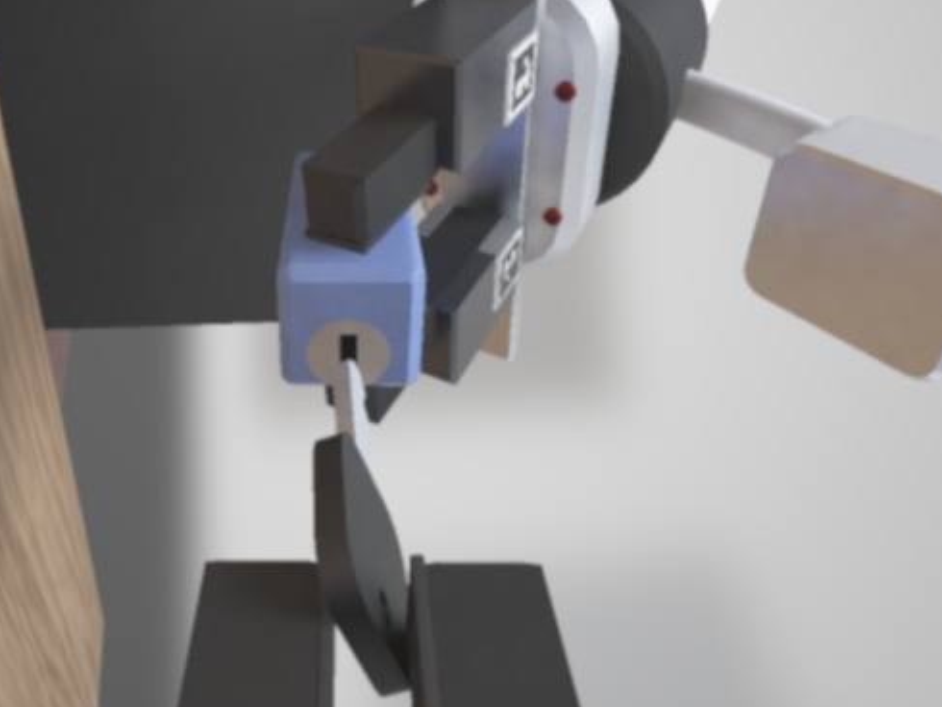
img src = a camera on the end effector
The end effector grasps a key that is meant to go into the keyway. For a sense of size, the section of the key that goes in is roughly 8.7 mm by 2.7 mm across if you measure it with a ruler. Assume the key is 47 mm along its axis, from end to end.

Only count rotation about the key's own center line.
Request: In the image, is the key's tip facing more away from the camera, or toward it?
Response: away

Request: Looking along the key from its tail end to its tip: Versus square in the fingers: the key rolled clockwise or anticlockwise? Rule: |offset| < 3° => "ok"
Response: anticlockwise

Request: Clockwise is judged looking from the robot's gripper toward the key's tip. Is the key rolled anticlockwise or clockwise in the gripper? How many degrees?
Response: anticlockwise, 20.7°
